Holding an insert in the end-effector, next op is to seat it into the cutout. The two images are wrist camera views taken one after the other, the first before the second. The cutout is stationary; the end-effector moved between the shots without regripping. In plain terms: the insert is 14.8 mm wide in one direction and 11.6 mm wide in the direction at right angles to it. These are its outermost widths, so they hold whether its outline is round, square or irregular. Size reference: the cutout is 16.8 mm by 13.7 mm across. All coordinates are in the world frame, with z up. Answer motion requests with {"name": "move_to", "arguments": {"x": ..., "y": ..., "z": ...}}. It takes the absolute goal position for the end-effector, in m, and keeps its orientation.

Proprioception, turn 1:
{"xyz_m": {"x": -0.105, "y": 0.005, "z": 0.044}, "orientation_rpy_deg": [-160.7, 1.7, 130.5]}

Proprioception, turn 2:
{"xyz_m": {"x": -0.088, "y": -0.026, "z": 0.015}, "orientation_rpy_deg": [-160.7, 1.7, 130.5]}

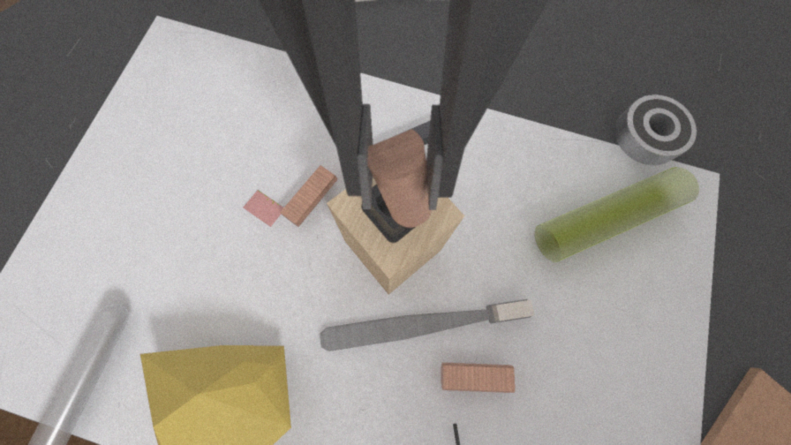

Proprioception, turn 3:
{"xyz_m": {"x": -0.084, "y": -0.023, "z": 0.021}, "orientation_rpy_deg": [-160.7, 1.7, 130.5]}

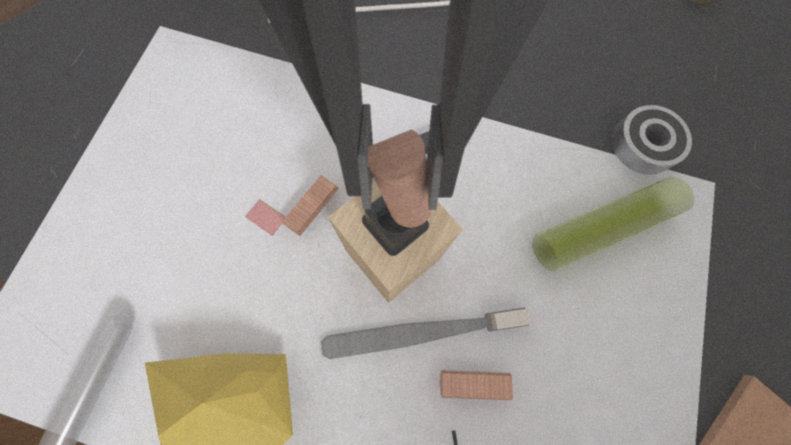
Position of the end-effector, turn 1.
{"x": -0.105, "y": 0.005, "z": 0.044}

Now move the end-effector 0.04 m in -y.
{"name": "move_to", "arguments": {"x": -0.084, "y": -0.063, "z": 0.021}}
